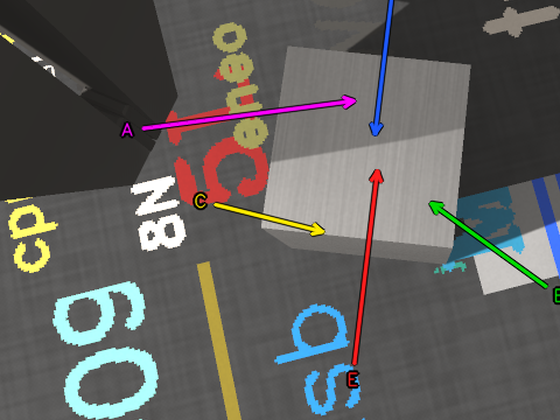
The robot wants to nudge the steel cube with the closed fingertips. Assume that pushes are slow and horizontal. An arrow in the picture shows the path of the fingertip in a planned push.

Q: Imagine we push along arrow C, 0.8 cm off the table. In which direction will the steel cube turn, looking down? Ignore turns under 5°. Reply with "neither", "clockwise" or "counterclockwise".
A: counterclockwise
